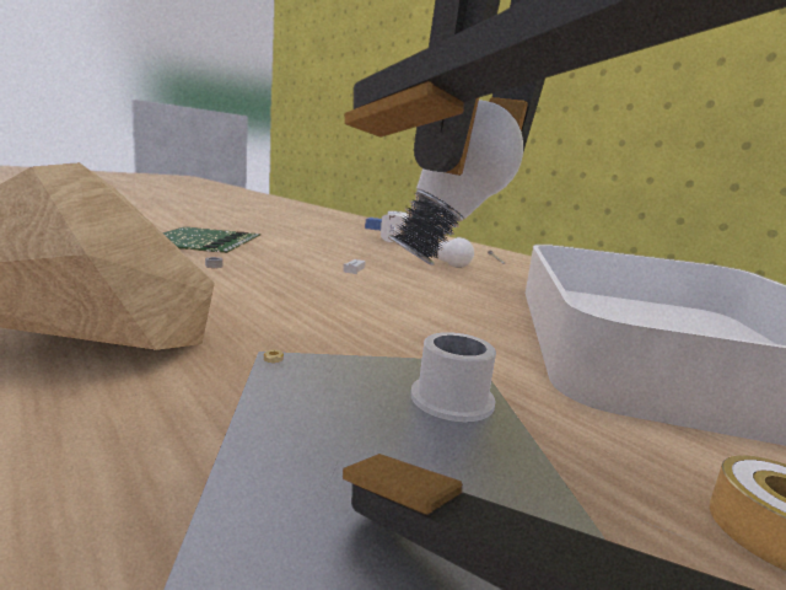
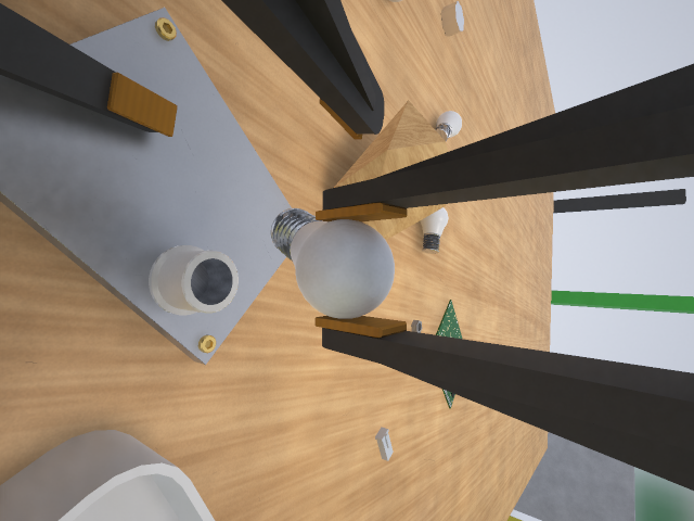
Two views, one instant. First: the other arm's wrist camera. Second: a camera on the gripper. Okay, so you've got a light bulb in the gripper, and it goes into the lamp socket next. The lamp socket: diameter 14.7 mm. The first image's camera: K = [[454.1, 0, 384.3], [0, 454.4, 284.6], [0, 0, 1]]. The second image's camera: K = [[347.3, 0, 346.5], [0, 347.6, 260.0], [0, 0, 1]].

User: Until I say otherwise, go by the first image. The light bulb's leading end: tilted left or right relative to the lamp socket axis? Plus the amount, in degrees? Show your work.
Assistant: Leading end at [410, 252]
30 mm back along its center line: [476, 147]
If it were straight, that would be at [423, 124]
The difference has a component of 54.8 px right
At about 4.25 px/mm, that's 54.8 / 4.25 = 12.9 mm
Its tail end leans asin(12.9 / 30) = 25° that way, so its leading end points left
Answer: 25 degrees left

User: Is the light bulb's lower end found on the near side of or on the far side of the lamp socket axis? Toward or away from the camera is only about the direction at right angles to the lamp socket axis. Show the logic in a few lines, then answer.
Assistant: The first image: leading end at [410, 252], lamp socket at [459, 344]
The second image: leading end at [291, 229], lamp socket at [212, 281]
Let g be the gap along the axis, d the offset away from the first image's camera, and s the offset to the right in the first image
s ≈ -15.9 mm
In the first image it looks 20.5 mm out along the axis: 0.93 g + 0.35 d + 0.02 s = 20.5
In the second image it looks -16.7 mm across the axis (down is positive): 0.81 d + 0.59 s = -16.7
Solving: g = 25.8 mm, d = -9.0 mm
Answer: near side

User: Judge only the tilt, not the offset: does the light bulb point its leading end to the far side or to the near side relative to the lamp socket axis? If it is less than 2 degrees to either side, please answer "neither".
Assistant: near side
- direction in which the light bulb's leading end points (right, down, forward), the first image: [-0.53, 0.84, 0.09]
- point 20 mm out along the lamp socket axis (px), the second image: [253, 284]
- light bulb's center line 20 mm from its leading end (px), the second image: [325, 254]
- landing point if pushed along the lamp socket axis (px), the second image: [237, 233]
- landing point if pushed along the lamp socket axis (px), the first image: [399, 348]

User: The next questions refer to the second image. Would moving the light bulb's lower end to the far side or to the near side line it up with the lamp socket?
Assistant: near side

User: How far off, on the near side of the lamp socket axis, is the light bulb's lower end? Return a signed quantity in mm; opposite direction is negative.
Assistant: -9.5
